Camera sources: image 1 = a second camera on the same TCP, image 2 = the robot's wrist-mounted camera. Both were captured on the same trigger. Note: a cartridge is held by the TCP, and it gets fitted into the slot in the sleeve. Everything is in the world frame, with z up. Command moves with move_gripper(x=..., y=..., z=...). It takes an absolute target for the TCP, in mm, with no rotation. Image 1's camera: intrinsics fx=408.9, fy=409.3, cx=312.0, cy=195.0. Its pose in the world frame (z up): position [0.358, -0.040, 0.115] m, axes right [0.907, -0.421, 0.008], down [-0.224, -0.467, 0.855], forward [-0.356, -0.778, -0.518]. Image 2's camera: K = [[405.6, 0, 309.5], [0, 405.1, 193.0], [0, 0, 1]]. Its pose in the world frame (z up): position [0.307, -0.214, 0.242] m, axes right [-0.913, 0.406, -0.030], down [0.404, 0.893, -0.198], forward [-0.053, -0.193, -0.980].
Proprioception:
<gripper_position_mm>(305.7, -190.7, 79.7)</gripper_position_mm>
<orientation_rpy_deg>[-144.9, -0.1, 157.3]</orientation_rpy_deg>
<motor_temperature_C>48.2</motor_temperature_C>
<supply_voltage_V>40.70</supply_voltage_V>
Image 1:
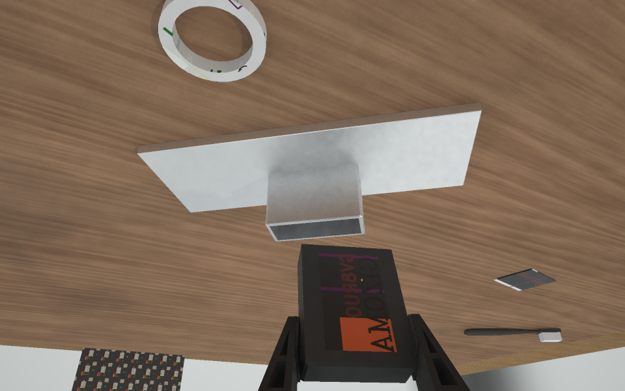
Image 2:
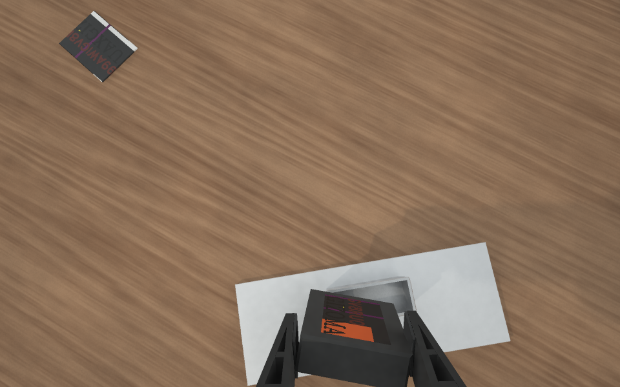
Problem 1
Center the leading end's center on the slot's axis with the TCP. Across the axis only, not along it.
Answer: move_gripper(x=294.0, y=-188.4, z=79.7)
